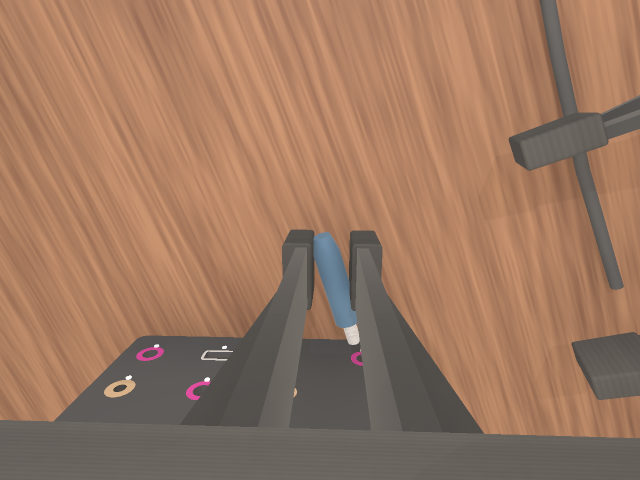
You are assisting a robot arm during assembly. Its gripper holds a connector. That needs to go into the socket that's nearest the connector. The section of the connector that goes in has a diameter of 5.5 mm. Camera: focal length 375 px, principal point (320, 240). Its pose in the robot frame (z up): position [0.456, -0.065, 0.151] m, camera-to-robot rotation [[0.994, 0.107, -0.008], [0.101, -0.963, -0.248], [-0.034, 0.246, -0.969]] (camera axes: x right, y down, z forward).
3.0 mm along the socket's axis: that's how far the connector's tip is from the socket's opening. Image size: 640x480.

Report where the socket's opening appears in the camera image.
(363, 358)

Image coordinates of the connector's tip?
(354, 342)

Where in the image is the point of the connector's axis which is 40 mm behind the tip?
(327, 257)

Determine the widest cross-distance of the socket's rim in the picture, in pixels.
15 px

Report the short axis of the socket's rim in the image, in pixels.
8 px

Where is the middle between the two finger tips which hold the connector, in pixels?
(331, 259)

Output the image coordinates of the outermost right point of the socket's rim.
(371, 359)

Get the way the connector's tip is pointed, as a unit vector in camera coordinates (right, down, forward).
[0.29, 0.90, 0.33]

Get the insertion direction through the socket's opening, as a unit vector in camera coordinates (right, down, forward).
[0.00, 0.97, 0.25]

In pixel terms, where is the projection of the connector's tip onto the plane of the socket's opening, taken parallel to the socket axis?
(354, 348)

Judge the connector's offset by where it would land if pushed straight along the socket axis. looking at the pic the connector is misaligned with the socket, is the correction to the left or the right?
to the right

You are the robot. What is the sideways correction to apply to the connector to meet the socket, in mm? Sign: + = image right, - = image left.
+3.8 mm

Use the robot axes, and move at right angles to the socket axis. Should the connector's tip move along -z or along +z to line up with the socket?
+z

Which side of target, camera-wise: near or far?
Far.

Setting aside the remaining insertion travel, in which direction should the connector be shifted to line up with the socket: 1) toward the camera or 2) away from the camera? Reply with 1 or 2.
1

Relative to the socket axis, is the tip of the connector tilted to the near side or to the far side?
far side

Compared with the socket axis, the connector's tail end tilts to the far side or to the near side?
near side

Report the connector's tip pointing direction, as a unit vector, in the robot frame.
[0.38, -0.92, -0.10]

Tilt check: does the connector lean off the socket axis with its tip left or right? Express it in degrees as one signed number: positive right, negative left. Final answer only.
16

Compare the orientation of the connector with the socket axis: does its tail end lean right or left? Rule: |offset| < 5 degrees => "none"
left

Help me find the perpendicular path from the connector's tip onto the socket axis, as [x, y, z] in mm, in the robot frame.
[3.2, 0.3, 7.6]

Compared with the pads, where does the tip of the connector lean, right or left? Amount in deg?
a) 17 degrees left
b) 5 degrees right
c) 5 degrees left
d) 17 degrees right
d
